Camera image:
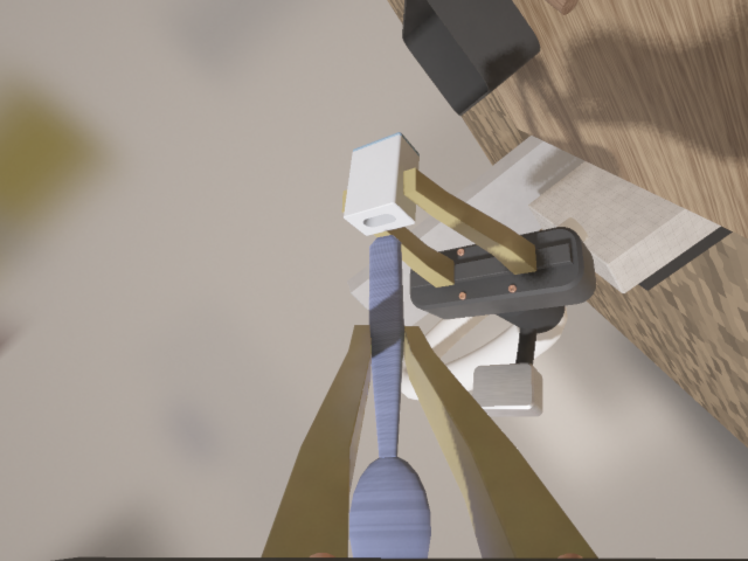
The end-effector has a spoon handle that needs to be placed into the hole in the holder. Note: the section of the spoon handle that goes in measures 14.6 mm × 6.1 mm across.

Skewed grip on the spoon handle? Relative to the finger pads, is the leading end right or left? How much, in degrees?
0.0 deg

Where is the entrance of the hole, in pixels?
[379, 220]

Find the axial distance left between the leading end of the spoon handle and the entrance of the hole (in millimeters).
6 mm

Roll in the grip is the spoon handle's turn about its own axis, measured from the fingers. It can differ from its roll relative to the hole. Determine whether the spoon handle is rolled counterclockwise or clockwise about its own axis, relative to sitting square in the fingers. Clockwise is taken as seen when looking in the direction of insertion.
Counterclockwise

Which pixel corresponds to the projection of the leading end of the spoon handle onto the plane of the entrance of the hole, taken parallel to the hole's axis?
[386, 226]

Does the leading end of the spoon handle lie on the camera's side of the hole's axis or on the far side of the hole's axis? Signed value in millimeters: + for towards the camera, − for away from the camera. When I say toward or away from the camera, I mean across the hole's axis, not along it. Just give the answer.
-5

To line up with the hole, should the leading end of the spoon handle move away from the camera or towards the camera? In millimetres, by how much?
Towards, 5 mm

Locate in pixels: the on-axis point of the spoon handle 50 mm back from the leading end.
[386, 340]

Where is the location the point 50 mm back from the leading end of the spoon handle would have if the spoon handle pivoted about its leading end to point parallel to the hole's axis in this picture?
[375, 345]

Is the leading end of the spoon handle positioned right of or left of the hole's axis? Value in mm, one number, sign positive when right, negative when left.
+4

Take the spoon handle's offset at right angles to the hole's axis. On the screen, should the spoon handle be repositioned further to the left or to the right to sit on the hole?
It should be repositioned further to the left.

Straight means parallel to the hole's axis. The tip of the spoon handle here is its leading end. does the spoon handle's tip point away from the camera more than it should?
yes

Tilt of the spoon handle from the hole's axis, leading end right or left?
Left

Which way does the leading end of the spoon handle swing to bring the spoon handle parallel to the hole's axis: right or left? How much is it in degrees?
Right, 5.0 deg

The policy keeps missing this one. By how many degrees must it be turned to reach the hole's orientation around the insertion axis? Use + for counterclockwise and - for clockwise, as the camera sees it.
16.0°

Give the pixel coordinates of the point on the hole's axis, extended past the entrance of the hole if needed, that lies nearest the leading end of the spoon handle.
[377, 232]

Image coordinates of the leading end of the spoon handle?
[385, 238]
